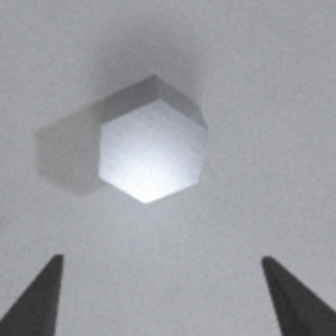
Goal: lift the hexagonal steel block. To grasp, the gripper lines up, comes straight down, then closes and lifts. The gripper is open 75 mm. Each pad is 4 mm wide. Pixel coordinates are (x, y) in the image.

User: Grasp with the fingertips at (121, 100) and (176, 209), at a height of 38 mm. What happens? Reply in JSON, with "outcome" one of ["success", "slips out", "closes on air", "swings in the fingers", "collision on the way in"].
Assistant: {"outcome": "closes on air"}
